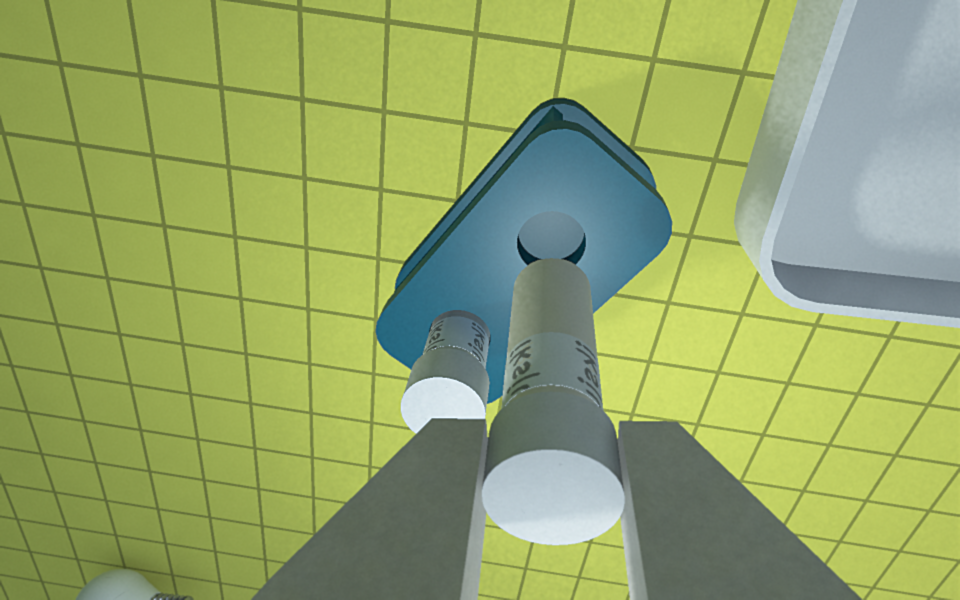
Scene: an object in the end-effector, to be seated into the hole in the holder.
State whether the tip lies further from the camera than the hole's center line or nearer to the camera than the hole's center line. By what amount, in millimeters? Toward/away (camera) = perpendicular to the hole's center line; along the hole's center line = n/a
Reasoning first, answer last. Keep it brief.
Tip at (551, 289), hole at (551, 243)
Gap along the axis ≈ 20.6 mm
Pushed straight in, it lands at (551, 243)
Its miss has a component of 0.2 px further from the camera
Scale that way ≈ 4.13 px/mm
Offset = 0.2 / 4.13 = 0.0 mm
=> 0.0 mm

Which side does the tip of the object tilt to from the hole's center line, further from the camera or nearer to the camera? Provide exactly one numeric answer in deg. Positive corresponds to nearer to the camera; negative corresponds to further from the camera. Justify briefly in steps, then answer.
If it were straight, the object would be seen about 29° from end-on
It's seen about 32° from end-on
Its rear end leans 32 - 29 = 3° further from the camera, so its tip points nearer to the camera
=> +3

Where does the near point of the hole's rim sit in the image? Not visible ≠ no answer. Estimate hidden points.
(550, 211)

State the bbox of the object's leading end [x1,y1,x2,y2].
[517, 259, 586, 317]

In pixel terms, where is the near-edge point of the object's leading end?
(551, 259)

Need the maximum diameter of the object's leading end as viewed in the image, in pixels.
69

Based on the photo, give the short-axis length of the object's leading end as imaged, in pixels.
58

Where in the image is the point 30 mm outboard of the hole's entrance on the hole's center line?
(552, 314)

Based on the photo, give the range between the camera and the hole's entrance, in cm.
13.7 cm

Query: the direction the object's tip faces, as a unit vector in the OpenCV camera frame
[0.10, -0.54, 0.84]

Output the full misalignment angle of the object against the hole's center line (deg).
3

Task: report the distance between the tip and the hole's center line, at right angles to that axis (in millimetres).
0.0
